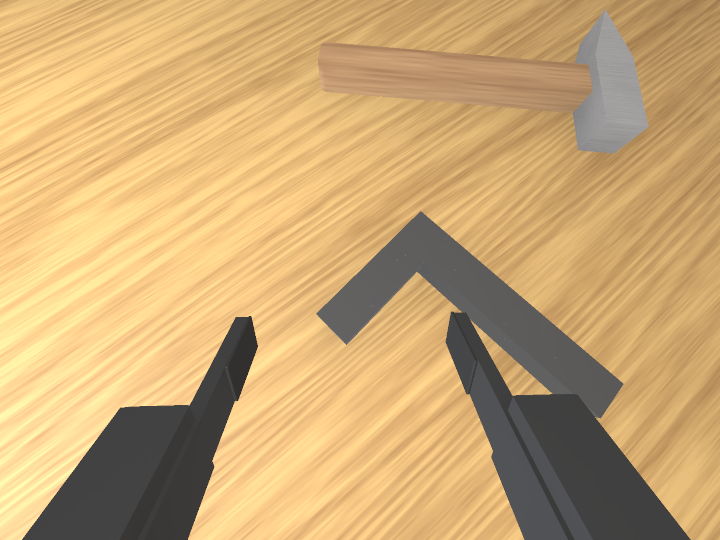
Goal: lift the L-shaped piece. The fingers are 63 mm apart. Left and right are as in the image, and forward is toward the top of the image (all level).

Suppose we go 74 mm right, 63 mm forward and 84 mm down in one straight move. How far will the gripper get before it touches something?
About 116 mm
